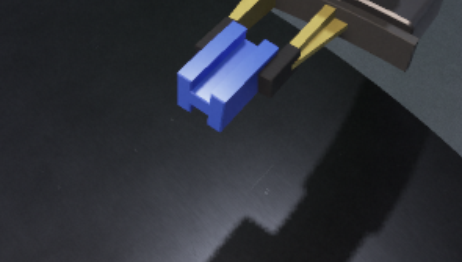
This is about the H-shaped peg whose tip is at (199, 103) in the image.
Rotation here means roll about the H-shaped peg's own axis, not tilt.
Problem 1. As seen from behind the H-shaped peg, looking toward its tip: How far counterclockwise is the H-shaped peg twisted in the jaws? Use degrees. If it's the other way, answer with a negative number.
9.9
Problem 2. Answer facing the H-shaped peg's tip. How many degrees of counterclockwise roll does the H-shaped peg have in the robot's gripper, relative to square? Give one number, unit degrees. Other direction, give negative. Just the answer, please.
-9.9
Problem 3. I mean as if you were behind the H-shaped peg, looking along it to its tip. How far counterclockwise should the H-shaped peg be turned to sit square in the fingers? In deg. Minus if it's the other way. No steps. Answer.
-9.9
